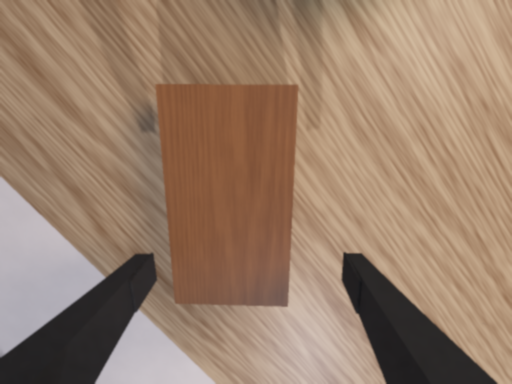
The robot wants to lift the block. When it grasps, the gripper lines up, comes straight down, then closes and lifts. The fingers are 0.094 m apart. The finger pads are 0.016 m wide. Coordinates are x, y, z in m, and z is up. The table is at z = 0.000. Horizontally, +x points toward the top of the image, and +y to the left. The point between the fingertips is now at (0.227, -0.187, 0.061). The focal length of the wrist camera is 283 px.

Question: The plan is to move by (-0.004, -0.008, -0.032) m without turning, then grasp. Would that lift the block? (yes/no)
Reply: no

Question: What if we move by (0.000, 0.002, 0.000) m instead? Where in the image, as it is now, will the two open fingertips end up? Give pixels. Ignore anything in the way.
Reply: (152, 266) and (338, 265)

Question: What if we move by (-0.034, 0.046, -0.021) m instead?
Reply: (99, 295) and (251, 296)

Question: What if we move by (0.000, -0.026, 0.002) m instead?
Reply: (205, 269) and (397, 269)

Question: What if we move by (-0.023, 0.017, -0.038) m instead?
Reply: (155, 265) and (297, 265)

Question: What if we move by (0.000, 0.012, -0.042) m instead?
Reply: (160, 231) and (305, 230)

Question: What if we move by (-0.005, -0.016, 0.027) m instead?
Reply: (171, 311) and (398, 312)
